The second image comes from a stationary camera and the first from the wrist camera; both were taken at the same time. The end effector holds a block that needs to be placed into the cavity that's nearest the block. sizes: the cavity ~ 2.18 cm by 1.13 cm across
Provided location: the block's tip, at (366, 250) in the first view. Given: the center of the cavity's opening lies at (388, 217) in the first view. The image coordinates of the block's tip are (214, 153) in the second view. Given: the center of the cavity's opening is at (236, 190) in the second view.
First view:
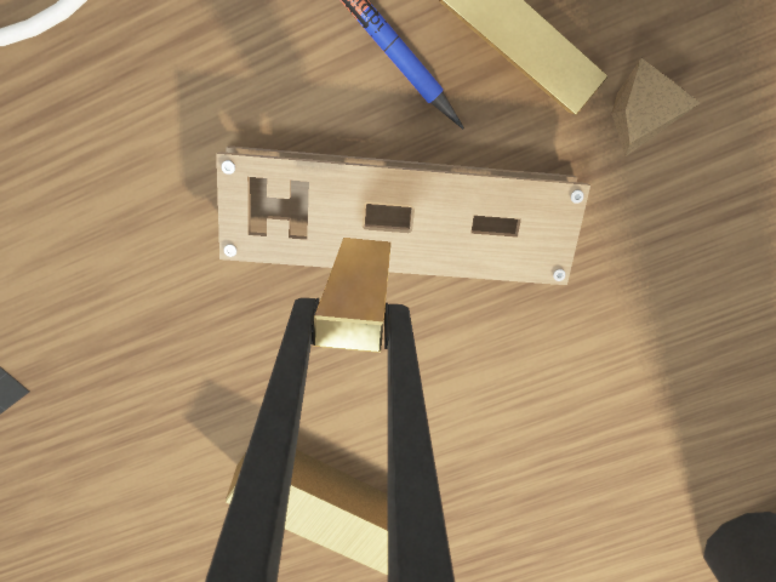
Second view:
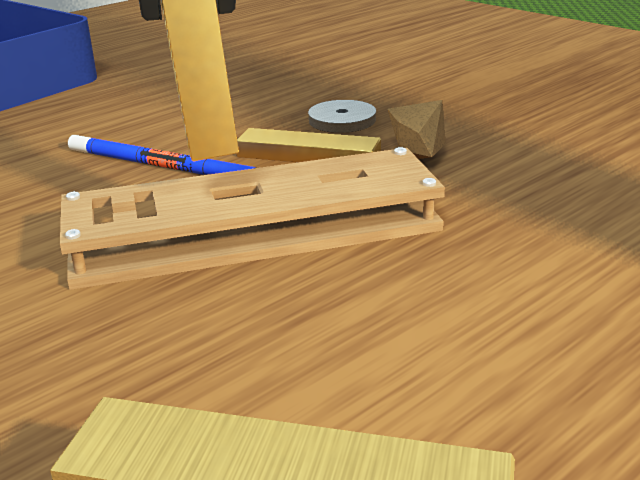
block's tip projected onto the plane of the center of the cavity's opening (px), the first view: (366, 234)
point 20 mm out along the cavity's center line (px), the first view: (389, 230)
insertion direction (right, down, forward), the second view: [0.04, 0.88, 0.48]
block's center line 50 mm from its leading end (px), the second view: (195, 42)
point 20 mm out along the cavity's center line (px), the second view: (232, 151)
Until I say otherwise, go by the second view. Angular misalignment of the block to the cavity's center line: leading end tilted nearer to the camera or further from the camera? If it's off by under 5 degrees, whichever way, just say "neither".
neither
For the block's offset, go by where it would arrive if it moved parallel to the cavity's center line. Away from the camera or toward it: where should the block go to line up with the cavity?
Away from it
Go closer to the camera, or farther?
Farther.
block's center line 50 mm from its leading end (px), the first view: (356, 294)
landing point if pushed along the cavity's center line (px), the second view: (219, 201)
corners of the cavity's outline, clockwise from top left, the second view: (211, 189), (256, 183), (261, 192), (214, 199)
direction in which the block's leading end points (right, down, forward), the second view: [0.10, 0.87, 0.48]
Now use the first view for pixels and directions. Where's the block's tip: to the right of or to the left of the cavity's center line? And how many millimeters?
left, 10 mm
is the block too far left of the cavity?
yes
